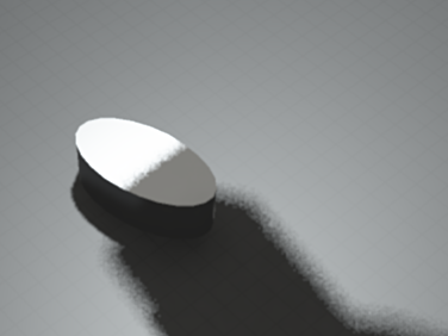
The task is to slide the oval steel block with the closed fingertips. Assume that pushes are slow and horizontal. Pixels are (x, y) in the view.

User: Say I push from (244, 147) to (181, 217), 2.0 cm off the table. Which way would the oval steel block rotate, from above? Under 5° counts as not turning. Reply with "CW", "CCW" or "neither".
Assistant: CW
